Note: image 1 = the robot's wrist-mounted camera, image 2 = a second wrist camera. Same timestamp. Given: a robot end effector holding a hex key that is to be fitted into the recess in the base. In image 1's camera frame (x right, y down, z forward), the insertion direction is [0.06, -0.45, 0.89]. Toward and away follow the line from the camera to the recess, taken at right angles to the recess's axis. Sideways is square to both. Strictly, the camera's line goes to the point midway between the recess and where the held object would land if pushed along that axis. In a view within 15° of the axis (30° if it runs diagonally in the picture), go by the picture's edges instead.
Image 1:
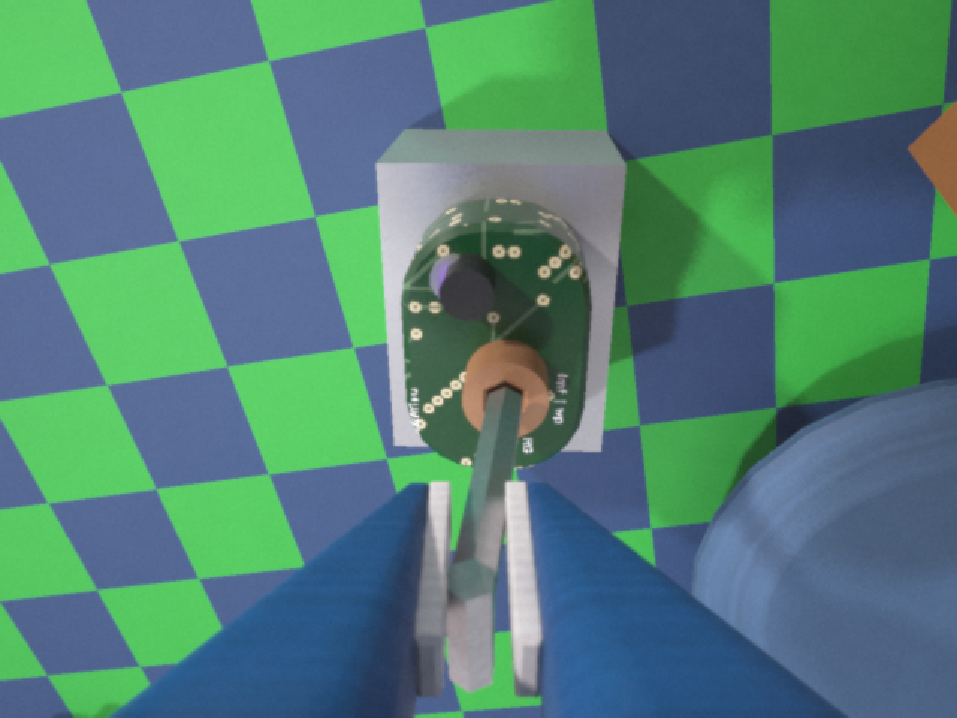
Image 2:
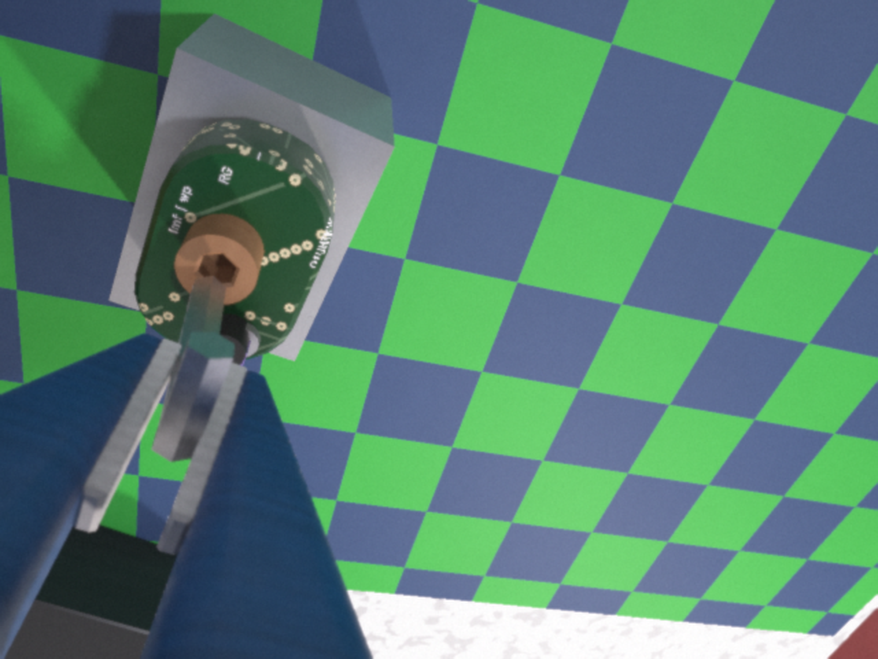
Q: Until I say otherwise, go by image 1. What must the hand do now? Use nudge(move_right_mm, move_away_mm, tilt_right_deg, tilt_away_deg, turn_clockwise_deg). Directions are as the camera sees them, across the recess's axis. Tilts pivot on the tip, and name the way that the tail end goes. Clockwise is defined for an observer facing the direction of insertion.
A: nudge(-0.1, 1.6, 5, -6, 0)

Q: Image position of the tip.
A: (505, 401)

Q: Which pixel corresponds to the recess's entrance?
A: (505, 401)

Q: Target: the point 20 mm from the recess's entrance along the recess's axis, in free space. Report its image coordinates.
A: (501, 495)

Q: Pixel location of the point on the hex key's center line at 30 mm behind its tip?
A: (471, 589)

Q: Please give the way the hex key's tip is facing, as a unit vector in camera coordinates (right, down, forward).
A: [0.14, -0.53, 0.84]

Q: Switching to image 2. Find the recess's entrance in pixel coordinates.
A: (216, 270)

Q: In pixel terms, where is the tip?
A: (208, 289)

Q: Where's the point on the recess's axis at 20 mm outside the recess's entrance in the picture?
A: (184, 353)

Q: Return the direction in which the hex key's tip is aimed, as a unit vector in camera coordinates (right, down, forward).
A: [-0.20, -0.52, 0.83]

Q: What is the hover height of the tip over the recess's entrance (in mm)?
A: 2.8 mm

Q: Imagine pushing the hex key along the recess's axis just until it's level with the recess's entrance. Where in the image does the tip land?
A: (212, 279)

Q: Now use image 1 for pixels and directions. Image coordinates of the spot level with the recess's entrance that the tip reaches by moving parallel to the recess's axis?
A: (506, 390)
